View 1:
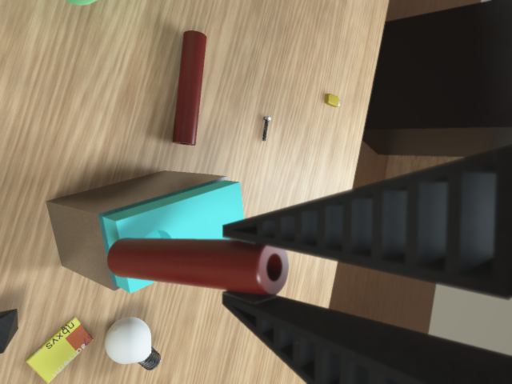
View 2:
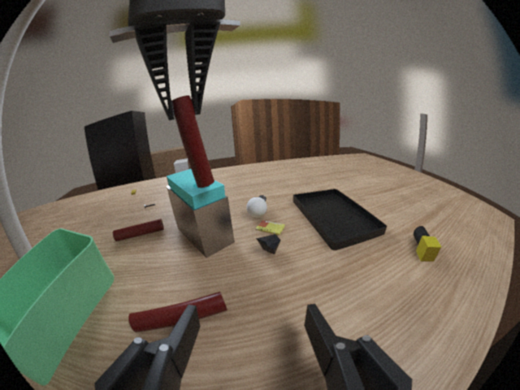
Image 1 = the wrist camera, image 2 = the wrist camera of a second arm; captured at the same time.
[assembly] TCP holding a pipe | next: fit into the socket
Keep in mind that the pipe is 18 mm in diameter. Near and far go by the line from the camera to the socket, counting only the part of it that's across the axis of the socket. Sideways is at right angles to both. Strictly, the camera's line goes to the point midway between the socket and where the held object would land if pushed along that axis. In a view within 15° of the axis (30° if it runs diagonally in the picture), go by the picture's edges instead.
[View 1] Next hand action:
Swing the pipe's back end 12° toward the bottom of the picture, pivoting on its leading end. Shift the pipe 0.0093 m toward the top of the picture and 0.0203 m further from the camera. Then slide it straight in.

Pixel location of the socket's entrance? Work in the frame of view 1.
(156, 249)

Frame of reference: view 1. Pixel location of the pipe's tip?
(125, 257)

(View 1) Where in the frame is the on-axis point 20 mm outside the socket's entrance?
(179, 258)

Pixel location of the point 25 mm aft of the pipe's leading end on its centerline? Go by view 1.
(159, 259)

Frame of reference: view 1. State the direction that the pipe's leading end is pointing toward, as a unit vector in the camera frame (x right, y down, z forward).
[-0.79, 0.07, 0.61]

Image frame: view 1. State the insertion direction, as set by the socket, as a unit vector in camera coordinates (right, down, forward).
[-0.72, -0.11, 0.69]

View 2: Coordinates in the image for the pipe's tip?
(205, 183)

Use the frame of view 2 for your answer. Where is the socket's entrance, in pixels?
(202, 184)

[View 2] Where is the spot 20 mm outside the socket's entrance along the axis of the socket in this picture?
(200, 167)

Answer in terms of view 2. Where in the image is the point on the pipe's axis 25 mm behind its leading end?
(197, 159)

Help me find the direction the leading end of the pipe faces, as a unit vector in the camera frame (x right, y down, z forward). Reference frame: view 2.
[0.21, 0.88, 0.42]

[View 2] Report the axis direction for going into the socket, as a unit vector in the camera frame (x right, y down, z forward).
[0.01, 0.90, 0.44]

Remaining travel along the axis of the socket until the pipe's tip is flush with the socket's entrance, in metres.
0.0093 m

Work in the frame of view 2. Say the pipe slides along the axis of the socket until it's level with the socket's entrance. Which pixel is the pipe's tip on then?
(207, 192)

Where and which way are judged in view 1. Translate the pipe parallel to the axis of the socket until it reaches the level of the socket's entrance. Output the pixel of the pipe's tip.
(115, 253)

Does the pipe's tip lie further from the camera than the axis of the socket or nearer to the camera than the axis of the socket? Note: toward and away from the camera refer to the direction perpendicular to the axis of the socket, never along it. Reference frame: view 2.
nearer

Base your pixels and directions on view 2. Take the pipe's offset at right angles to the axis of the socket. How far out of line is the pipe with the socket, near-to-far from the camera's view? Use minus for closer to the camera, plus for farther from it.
-22.0 mm
